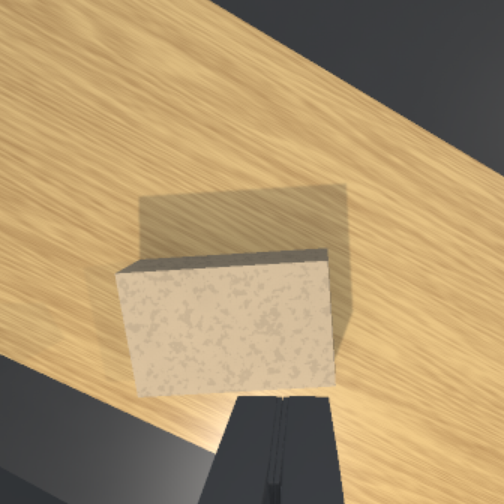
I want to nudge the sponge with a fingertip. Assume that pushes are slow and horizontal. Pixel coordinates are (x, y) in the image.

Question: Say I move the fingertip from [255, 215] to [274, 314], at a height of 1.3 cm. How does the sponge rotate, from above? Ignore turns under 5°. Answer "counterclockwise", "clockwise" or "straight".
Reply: clockwise
